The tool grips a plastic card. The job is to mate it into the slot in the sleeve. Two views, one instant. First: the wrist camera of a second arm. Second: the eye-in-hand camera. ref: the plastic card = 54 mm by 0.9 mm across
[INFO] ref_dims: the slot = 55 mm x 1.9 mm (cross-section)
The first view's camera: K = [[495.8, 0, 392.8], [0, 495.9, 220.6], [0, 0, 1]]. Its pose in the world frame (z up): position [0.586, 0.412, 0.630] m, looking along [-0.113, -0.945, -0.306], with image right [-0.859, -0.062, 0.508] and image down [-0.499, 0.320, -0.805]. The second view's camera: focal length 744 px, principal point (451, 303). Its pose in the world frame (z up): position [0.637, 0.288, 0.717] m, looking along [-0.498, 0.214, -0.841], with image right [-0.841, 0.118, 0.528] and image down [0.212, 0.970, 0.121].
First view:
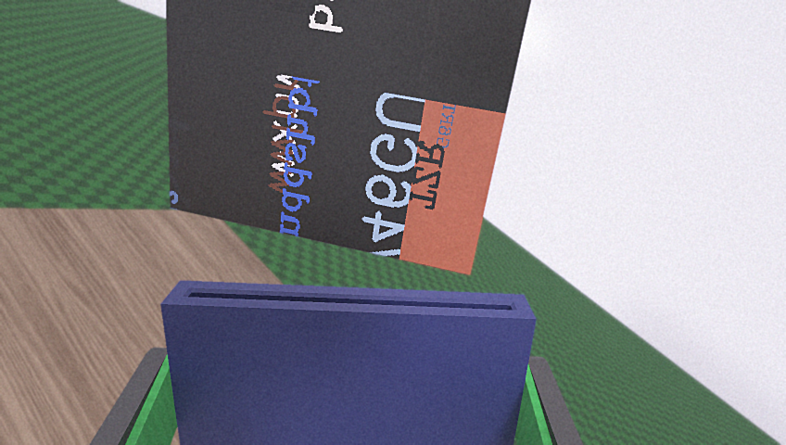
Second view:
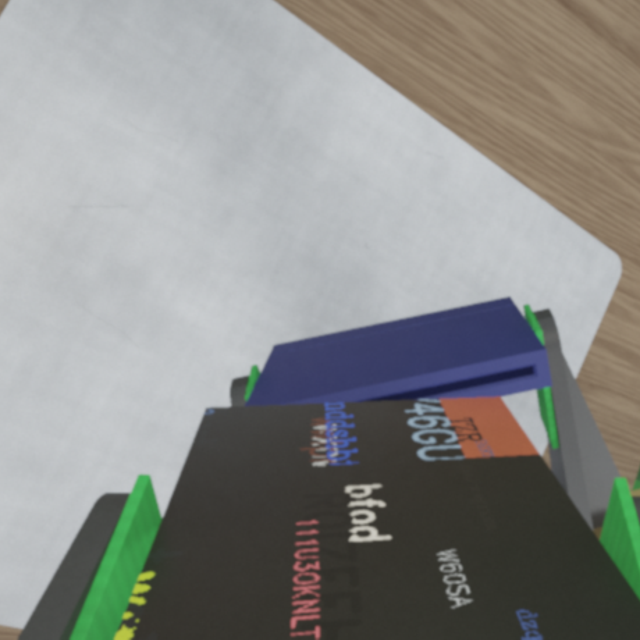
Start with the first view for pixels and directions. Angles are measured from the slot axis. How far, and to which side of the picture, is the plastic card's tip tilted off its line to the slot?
5° to the left
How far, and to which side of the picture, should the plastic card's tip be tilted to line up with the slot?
5° to the right
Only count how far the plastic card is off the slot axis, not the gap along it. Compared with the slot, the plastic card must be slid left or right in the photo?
Right
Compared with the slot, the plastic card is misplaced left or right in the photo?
Left
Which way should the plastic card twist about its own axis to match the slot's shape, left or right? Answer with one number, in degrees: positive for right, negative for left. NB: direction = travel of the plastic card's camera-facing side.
12
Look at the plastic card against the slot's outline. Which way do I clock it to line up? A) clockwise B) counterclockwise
B
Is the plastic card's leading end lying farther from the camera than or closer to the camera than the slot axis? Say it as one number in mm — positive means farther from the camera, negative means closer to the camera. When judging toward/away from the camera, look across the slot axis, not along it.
5
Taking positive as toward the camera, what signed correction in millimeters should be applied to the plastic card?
+5 mm
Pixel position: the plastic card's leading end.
(314, 239)
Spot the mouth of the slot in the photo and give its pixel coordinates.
(351, 299)
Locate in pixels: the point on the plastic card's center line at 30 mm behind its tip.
(331, 57)
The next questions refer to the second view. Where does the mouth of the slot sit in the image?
(399, 399)
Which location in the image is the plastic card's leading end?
(358, 403)
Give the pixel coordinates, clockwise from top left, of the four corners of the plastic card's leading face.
(214, 406), (493, 396), (493, 401), (214, 411)
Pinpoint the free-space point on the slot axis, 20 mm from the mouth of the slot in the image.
(401, 442)
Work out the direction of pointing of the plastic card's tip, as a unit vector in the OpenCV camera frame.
[-0.17, -0.23, 0.96]
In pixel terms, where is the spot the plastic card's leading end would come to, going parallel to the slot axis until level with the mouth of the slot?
(359, 386)
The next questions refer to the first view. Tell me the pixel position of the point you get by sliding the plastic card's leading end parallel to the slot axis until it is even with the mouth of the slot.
(314, 285)
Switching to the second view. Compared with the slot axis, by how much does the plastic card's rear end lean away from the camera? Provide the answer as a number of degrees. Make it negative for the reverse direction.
-1
